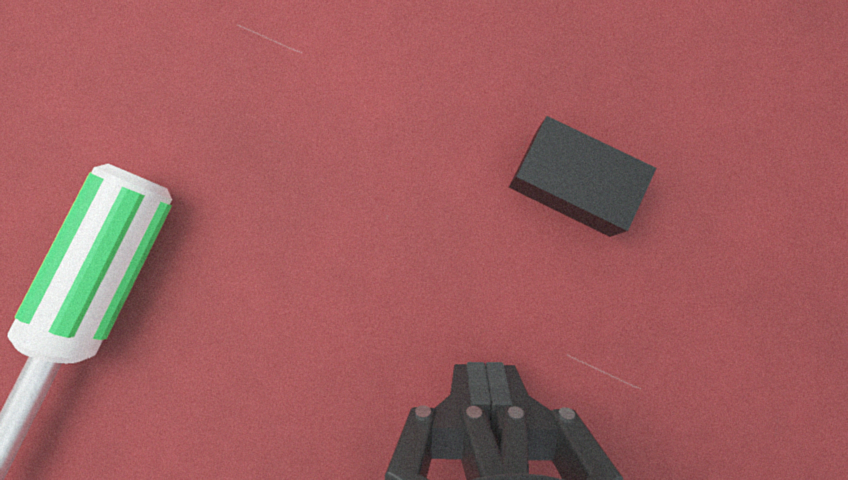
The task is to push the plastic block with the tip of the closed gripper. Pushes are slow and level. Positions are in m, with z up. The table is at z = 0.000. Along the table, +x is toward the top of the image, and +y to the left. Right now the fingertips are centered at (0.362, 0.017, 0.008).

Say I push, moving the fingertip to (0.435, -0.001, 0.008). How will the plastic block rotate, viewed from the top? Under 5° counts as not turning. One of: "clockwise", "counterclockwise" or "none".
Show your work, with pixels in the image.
The push goes from (483, 378) to (530, 174).
In the image, it goes mostly up.
The center of mass is at (579, 178).
The push's line passes left of the center of mass.
Pushing up, left of the center of mass, turns it clockwise.
Answer: clockwise
